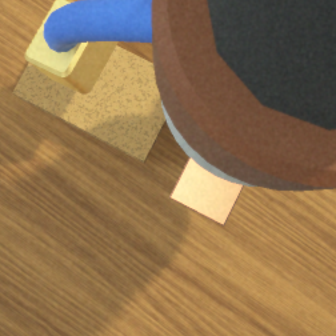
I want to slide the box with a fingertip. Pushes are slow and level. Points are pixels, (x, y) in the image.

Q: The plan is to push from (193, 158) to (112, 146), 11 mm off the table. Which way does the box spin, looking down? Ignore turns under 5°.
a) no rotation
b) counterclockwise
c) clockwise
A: c
